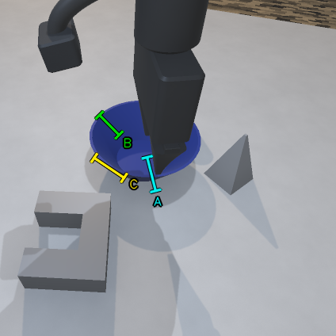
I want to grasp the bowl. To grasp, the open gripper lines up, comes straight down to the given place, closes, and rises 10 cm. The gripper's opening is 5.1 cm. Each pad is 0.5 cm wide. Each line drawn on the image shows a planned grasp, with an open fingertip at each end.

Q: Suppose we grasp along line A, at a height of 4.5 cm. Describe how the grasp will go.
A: It swings in the fingers, since they grip too far from its center of mass.
